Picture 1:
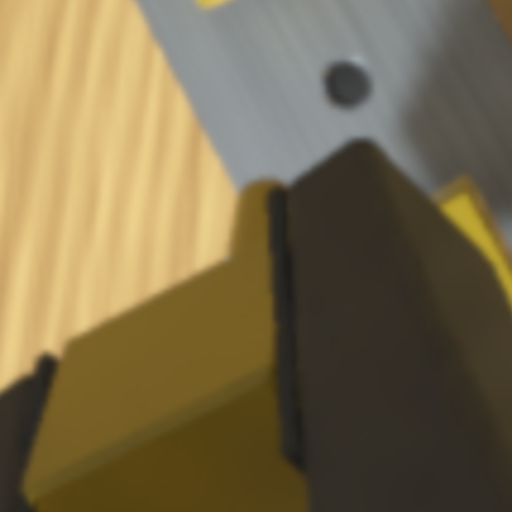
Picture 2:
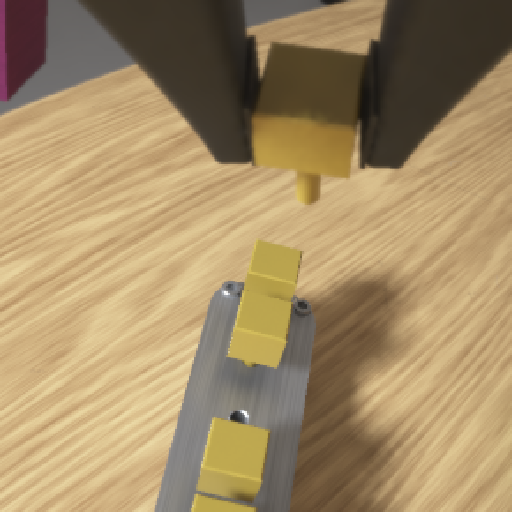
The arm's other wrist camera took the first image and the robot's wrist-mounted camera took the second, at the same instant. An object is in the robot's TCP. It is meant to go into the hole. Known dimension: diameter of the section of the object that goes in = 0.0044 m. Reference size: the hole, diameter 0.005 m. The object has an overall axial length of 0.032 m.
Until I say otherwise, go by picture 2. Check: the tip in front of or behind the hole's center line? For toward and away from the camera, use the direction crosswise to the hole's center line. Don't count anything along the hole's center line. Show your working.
Tip at (307, 194), hole at (238, 418)
Gap along the axis ≈ 86.0 mm
Pushed straight in, it lands at (233, 428)
Its miss has a component of 11.4 px toward the viewer
Scale that way ≈ 3.08 px/mm
Offset = 11.4 / 3.08 = 3.7 mm
Answer: In front
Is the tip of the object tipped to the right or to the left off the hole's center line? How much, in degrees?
8° right
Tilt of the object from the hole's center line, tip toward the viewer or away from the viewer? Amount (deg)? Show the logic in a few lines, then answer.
If it were straight, the object would be seen about 51° from end-on
It's seen about 30° from end-on
Its rear end leans 51 - 30 = 21° toward the viewer, so its tip points away from the viewer
Answer: 21° away
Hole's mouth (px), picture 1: (346, 83)
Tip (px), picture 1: (268, 208)
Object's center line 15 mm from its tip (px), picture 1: (249, 342)
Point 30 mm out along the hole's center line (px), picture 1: (324, 100)
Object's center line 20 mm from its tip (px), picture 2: (309, 130)
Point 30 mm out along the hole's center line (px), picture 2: (258, 356)
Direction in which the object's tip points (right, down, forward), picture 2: [-0.01, 0.32, 0.95]
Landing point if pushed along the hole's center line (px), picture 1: (356, 117)
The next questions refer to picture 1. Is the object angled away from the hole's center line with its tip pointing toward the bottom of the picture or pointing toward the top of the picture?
Up
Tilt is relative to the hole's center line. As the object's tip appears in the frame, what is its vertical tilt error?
Tip tilted up
